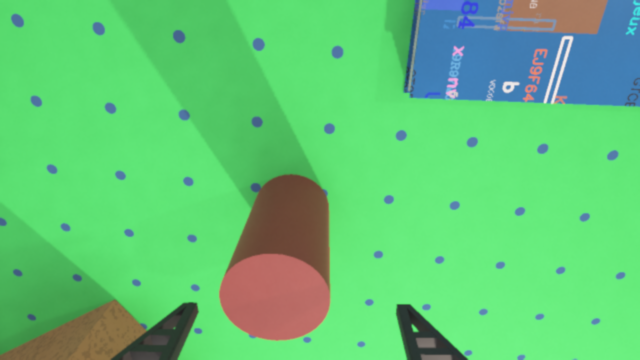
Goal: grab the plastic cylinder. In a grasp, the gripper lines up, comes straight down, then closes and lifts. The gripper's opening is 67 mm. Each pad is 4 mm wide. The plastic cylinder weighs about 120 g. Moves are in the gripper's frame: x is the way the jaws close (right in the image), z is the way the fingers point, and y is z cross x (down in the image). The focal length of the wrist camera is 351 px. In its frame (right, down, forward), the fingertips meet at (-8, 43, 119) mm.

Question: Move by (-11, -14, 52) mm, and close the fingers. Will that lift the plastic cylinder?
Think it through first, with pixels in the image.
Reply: Open fingertips: (208, 199) and (354, 199)
Their height above the table: 47 mm
Way in: clear.
Between the pads: nothing. They close 5 mm to the side of it.
Answer: No.
